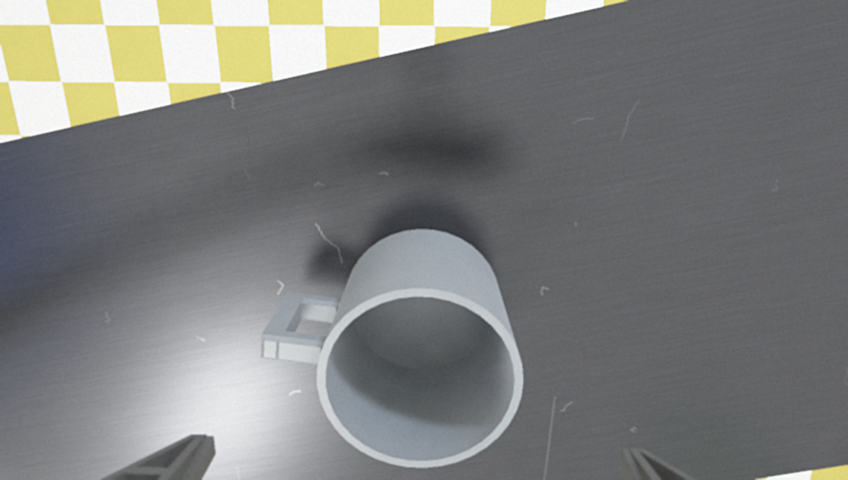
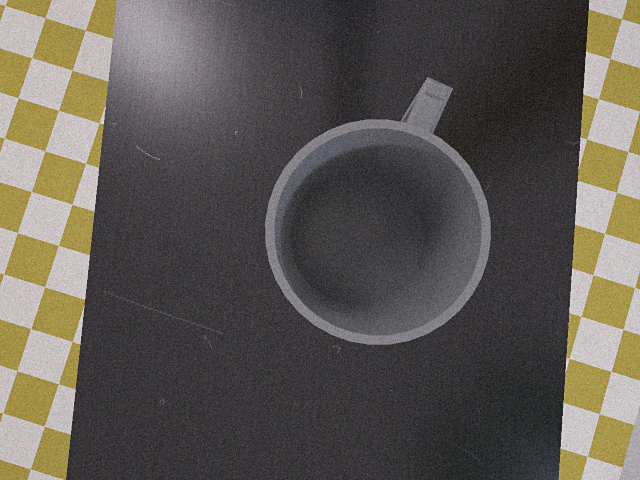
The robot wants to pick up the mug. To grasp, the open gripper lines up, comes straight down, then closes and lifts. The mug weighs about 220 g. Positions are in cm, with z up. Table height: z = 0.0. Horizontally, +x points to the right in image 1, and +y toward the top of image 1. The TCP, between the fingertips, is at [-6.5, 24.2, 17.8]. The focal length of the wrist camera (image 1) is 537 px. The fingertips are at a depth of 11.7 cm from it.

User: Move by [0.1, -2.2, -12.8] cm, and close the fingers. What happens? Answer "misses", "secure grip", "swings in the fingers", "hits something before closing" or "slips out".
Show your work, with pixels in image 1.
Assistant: Open fingertips: [329, 295] and [521, 301]
Their height above the table: 5.0 cm
Way in: clear.
The fingers overlap it by 3.0 cm from their tips.
Width at the pads: 7.4 cm
Once gripped, the pads press on it about 20° from head-on.
Weight: about 220 g
Center of mass: [410, 329], 2.6 cm horizontally from the middle of where it's gripped
The pads can hold that.
Answer: secure grip

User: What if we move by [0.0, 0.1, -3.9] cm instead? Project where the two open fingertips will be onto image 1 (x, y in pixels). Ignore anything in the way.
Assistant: [267, 350] and [573, 360]

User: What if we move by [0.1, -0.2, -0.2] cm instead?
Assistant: [225, 442] and [619, 455]
